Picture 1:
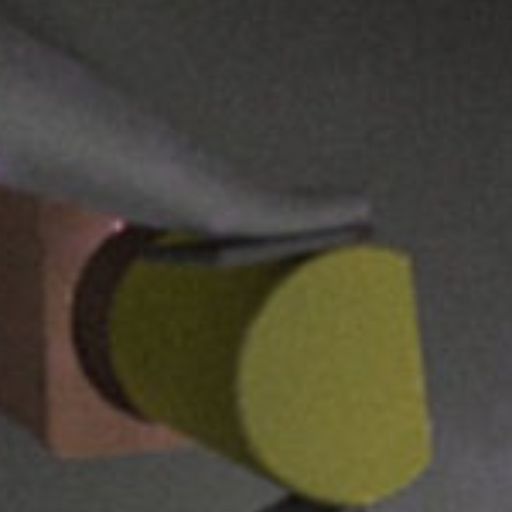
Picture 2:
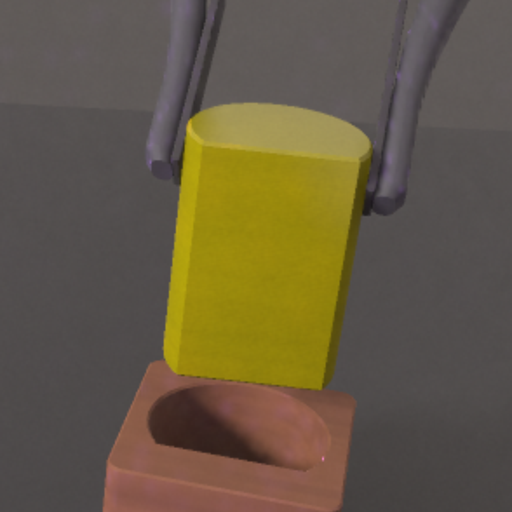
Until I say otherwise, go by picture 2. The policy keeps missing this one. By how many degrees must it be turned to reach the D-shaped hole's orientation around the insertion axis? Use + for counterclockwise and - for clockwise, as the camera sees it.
-8°
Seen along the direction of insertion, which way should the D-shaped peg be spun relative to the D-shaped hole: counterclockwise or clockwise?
It should be spun clockwise.
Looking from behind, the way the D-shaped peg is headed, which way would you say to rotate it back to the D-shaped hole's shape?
Clockwise.
